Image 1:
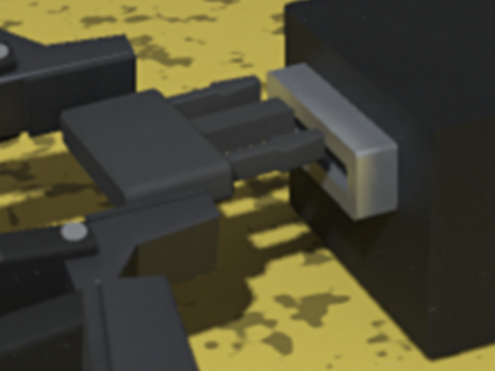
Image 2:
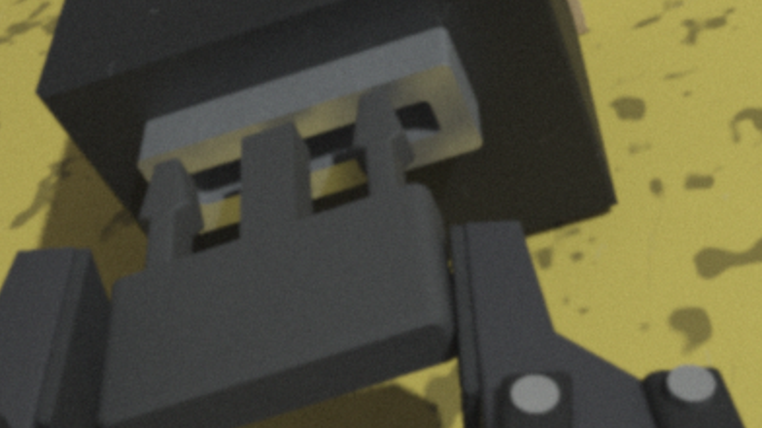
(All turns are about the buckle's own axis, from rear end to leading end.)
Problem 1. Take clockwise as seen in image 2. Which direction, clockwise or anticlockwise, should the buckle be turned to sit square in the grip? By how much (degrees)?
clockwise, 16°
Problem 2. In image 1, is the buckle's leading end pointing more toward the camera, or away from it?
away
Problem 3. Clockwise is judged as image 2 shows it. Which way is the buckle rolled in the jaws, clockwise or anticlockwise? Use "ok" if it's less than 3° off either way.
anticlockwise
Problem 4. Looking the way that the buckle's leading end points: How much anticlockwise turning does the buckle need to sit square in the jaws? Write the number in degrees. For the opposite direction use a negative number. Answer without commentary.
-16
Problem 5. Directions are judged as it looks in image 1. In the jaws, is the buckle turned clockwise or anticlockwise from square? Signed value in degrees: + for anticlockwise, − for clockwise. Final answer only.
+16
